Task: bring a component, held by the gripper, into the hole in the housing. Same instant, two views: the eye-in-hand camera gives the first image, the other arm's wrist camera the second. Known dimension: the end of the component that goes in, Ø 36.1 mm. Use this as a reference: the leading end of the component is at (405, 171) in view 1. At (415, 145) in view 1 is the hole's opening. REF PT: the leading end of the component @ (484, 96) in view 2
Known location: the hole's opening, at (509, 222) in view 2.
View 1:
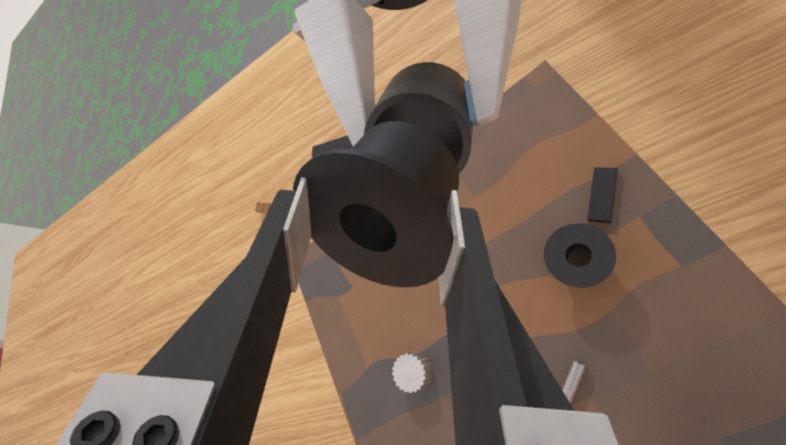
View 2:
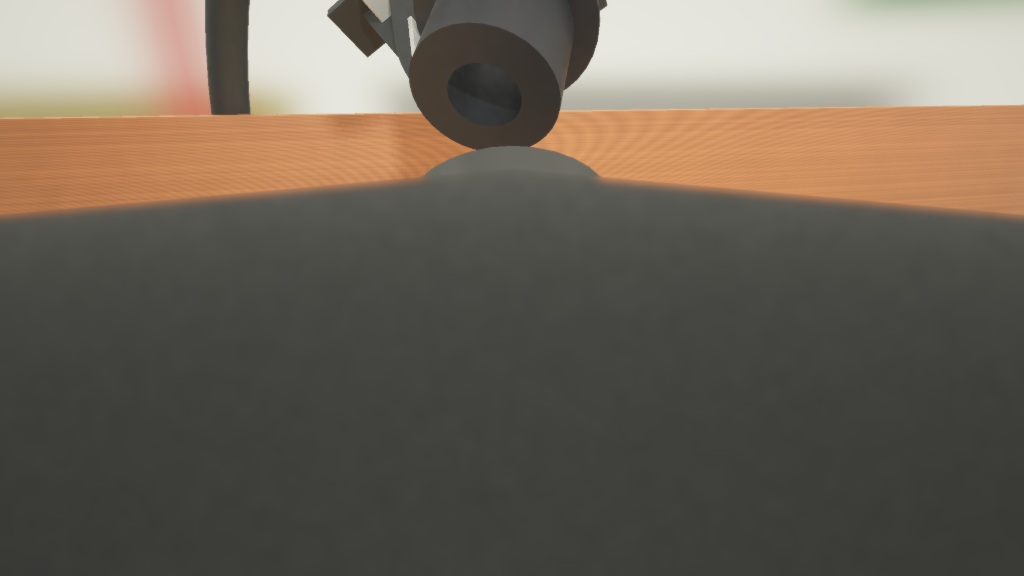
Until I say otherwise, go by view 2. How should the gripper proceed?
Tilt the component's rear end 12 degrees left, pivoting on its leading end. Shift the component 5.0 mm right and 6.3 mm away from the camera. Then slide it straight in.
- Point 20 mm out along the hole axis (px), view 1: (406, 171)
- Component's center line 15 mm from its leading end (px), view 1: (387, 199)
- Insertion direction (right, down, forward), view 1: [0.22, -0.64, 0.74]
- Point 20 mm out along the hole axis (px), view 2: (506, 153)
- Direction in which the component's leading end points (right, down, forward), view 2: [-0.18, 0.87, -0.47]
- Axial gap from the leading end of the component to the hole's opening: 32.1 mm
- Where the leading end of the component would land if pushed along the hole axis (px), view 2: (485, 203)
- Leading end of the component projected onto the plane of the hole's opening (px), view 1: (420, 128)
